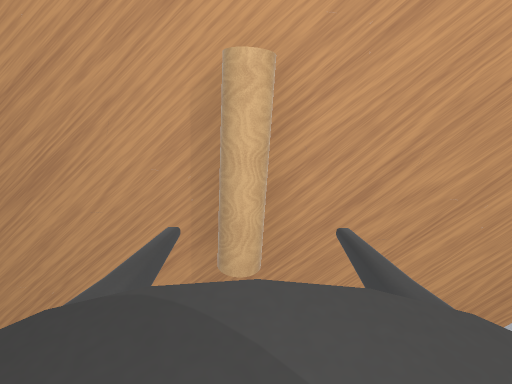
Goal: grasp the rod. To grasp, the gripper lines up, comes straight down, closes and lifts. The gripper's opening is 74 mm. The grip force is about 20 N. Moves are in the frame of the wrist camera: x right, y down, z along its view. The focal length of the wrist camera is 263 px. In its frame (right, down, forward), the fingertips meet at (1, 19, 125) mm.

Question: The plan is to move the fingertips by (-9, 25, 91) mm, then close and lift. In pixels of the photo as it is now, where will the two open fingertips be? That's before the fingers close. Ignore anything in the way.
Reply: (201, 244) and (291, 245)

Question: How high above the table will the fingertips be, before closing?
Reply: 22 mm

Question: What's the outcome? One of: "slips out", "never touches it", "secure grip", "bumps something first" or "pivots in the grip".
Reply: secure grip

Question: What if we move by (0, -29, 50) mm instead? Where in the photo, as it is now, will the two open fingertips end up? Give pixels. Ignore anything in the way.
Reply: (201, 176) and (313, 177)

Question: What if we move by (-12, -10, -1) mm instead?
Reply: (153, 210) and (311, 211)

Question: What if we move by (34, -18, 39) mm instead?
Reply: (252, 193) and (370, 193)

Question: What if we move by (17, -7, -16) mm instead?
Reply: (210, 220) and (389, 221)

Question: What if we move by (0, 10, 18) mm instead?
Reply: (189, 244) and (326, 245)

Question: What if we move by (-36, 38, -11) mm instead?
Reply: (91, 322) and (261, 323)

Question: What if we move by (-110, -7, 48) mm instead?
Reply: (33, 210) and (145, 210)

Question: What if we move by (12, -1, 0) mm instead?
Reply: (204, 229) and (360, 230)
